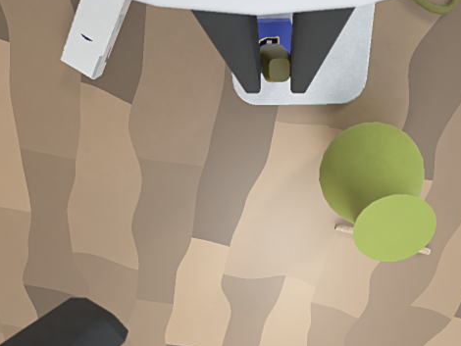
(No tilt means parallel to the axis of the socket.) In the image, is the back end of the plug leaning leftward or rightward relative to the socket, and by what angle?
Rightward, 9°
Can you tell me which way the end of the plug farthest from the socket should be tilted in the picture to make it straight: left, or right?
Left
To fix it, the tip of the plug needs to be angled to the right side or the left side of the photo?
It needs to be angled to the right side.
